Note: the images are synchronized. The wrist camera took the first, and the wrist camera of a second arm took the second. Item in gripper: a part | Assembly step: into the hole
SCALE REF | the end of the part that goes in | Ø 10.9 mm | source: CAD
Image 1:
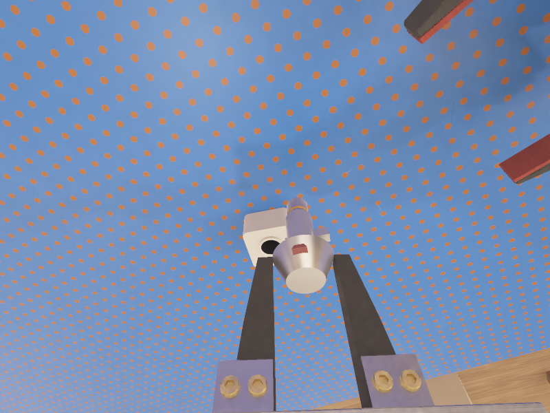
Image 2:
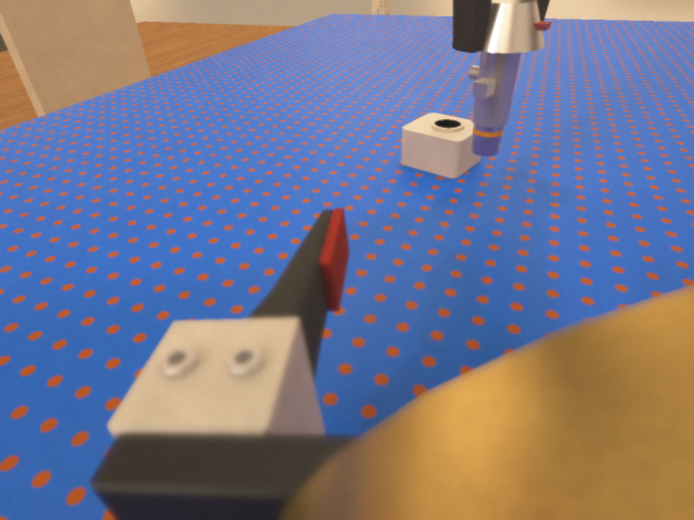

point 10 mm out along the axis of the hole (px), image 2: (450, 100)
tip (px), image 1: (296, 205)
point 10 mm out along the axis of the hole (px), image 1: (271, 260)
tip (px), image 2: (484, 150)
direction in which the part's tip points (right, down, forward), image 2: [0.03, 0.81, 0.59]
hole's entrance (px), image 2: (447, 123)
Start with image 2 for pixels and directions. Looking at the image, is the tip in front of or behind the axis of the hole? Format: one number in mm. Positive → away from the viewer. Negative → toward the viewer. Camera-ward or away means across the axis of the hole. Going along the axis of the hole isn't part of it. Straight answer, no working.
-29.0
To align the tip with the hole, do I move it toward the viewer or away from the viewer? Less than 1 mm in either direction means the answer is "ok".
away
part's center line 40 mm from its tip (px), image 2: (503, 35)
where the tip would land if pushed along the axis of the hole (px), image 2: (484, 151)
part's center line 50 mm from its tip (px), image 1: (305, 280)
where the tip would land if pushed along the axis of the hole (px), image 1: (296, 205)
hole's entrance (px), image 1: (271, 247)
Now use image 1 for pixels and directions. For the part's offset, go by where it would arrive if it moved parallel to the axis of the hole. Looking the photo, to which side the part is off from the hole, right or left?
Right
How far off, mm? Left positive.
-15.5 mm
